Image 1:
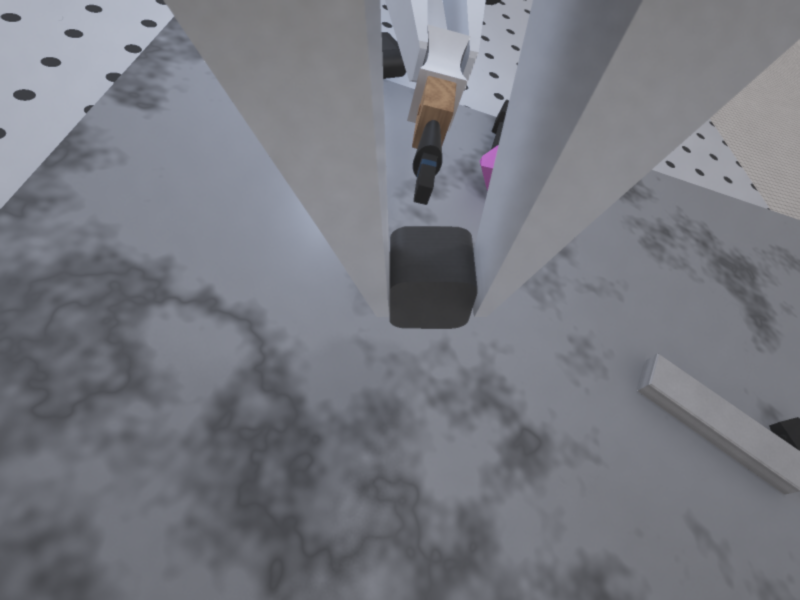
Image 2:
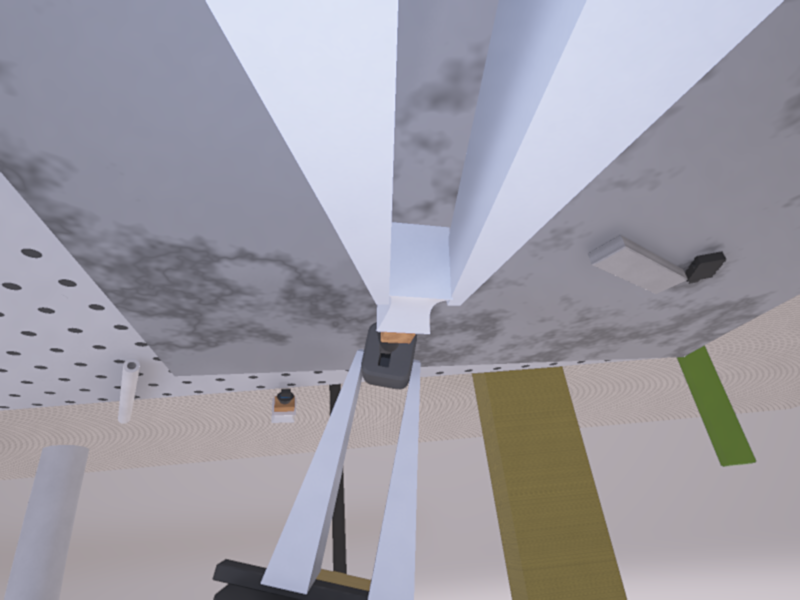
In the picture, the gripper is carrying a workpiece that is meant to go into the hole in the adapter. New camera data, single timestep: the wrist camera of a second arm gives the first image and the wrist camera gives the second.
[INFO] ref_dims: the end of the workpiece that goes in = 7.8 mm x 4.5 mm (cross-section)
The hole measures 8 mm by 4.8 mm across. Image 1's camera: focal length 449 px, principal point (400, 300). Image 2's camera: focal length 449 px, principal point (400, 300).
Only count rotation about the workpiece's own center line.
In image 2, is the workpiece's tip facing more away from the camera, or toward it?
away
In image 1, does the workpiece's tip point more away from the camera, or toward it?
toward
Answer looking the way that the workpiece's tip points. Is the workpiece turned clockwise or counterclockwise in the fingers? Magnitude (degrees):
0 degrees
